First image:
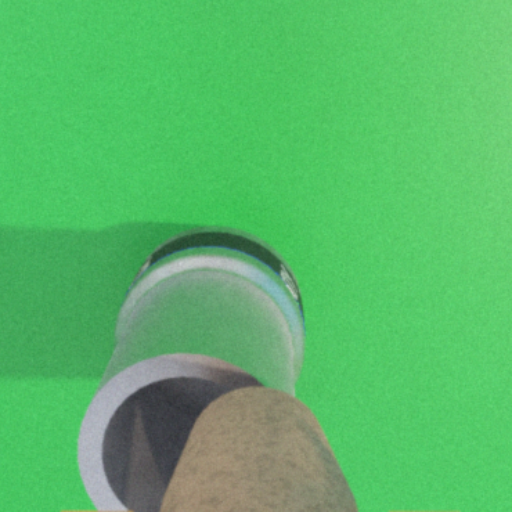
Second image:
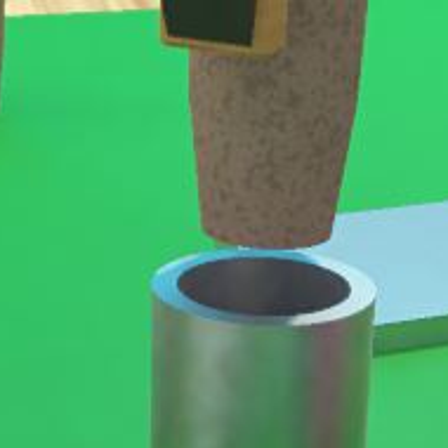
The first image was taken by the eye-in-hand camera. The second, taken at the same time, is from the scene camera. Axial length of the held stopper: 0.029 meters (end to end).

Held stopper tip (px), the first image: [257, 450]
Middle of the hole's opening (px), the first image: [186, 456]
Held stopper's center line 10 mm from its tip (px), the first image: [258, 501]
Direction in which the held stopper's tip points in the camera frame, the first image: [0.01, -0.20, 0.98]
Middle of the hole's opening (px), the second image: [264, 285]
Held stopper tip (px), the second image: [266, 230]
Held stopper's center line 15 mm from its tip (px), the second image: [273, 97]
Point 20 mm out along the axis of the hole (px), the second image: [270, 105]
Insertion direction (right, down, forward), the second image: [-0.05, 0.89, 0.45]
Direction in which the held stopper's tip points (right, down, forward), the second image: [-0.06, 0.90, 0.42]
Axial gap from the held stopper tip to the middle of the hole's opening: 3.5 mm
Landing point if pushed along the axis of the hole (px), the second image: [265, 260]
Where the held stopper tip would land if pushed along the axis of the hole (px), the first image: [258, 435]
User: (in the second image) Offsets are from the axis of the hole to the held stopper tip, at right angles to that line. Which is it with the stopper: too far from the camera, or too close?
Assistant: Too far from the camera, 8.5 mm.
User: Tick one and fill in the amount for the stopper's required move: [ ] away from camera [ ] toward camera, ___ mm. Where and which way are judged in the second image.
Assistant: Toward camera, 8.5 mm
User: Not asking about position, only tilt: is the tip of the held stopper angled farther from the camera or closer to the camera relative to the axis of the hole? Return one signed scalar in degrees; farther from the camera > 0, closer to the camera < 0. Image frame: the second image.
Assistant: -2
